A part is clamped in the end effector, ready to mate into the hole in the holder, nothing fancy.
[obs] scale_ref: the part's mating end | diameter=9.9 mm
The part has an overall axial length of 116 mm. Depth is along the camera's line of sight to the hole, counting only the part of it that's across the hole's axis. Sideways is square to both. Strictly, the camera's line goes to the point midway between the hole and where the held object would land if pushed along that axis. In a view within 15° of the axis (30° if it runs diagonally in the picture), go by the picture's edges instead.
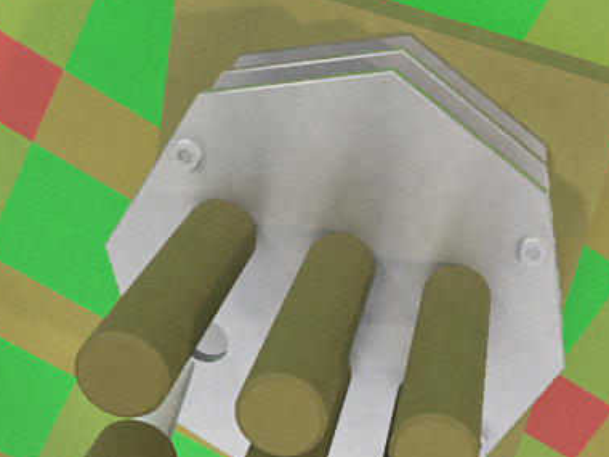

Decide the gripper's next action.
It's lined up and straight, so push it straight in.

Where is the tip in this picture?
(191, 363)

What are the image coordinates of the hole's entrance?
(205, 341)

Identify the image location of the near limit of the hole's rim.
(215, 323)

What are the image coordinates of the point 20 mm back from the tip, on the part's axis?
(167, 403)

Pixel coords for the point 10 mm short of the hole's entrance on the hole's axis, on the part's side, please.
(194, 359)

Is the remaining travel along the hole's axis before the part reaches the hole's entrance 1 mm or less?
No

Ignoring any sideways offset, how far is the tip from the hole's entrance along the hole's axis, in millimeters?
12 mm

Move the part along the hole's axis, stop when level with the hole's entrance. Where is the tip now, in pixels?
(204, 341)

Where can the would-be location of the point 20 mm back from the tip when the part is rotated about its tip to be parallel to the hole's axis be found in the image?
(167, 403)

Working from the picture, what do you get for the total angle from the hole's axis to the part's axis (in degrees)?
0.1
